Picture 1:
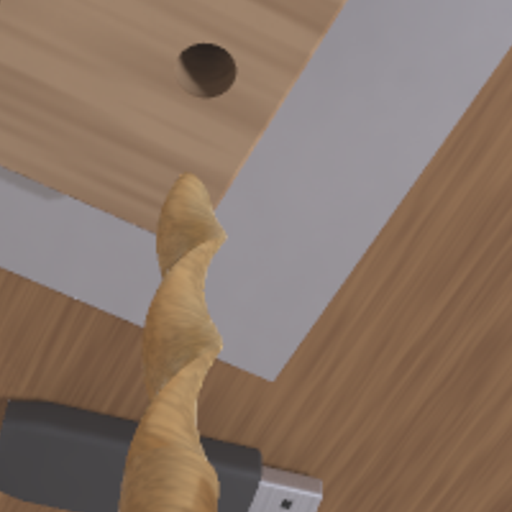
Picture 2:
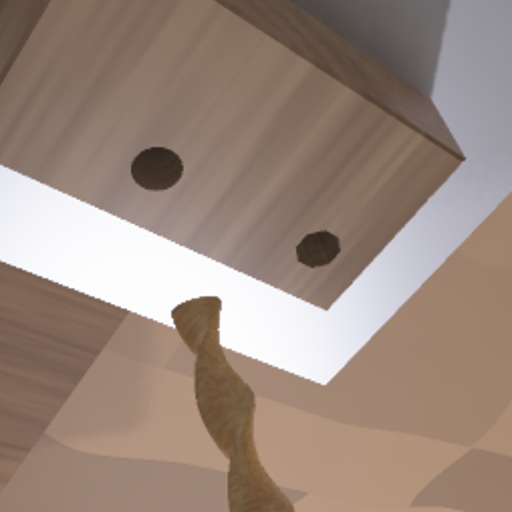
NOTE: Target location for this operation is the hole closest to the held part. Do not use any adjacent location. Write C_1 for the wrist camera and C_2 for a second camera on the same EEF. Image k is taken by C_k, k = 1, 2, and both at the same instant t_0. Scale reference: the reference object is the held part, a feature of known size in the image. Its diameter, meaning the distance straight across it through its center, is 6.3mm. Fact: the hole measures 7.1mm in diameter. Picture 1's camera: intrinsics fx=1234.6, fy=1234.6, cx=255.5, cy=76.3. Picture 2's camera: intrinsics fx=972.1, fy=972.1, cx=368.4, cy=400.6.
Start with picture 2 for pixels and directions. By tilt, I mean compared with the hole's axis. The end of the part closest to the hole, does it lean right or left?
It leans left.

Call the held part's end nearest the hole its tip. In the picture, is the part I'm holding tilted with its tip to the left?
Yes

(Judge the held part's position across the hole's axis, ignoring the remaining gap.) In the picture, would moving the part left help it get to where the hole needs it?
Yes
